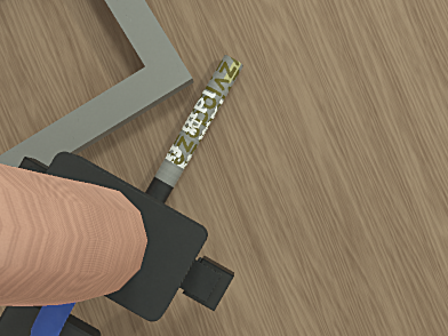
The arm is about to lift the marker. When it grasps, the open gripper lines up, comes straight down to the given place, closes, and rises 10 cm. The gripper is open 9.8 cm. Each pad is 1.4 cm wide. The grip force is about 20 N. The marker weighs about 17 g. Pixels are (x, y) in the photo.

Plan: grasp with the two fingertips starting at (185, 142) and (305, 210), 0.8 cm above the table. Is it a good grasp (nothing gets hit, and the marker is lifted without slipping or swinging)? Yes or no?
No
